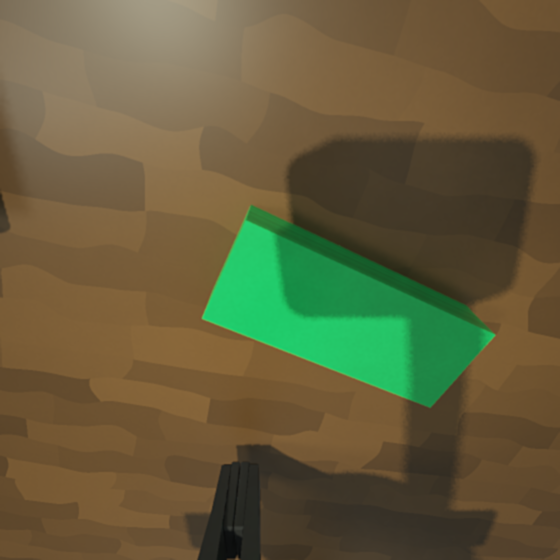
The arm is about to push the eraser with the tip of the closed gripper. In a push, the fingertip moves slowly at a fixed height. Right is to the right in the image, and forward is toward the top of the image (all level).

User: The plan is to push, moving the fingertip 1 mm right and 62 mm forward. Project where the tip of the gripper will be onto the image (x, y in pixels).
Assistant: [229, 271]

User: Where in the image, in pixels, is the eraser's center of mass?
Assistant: [345, 311]

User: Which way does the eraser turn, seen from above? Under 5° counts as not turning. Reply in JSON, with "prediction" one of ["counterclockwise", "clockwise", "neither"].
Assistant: {"prediction": "clockwise"}

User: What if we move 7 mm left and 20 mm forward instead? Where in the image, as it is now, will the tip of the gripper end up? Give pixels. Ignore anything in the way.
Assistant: [212, 422]

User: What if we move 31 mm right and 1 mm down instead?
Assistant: [352, 471]

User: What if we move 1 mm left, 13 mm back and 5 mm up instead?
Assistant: [238, 525]

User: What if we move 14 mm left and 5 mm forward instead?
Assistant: [190, 464]
